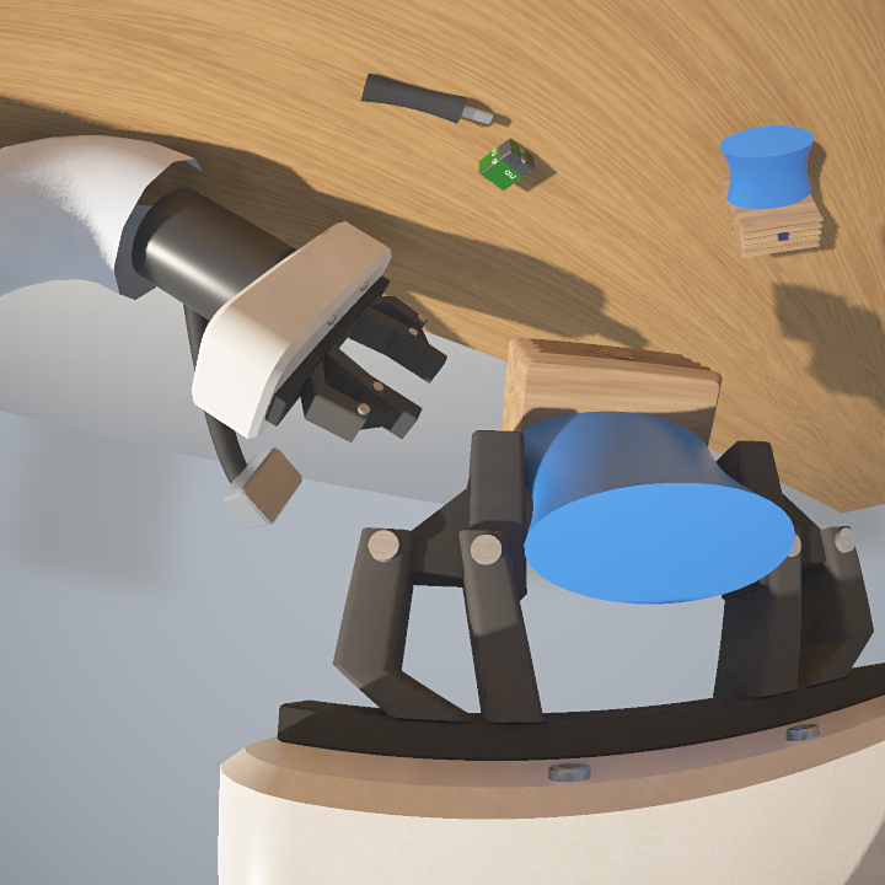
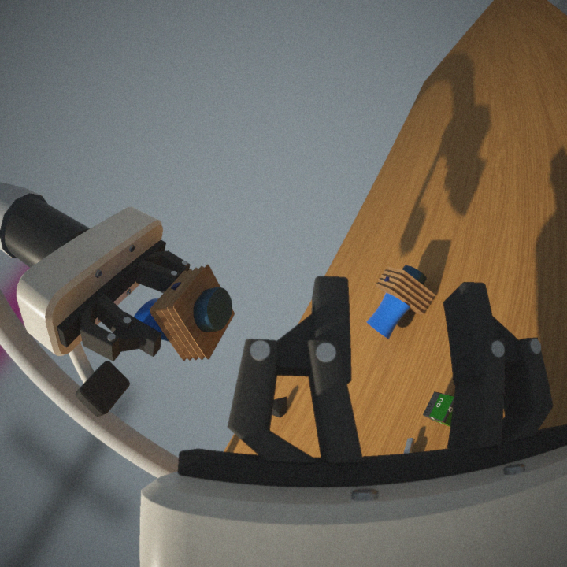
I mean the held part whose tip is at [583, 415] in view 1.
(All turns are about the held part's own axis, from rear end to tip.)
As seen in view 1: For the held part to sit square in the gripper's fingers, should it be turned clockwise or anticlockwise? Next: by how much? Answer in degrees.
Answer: anticlockwise, 2°
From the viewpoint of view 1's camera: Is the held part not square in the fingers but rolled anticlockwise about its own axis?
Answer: no
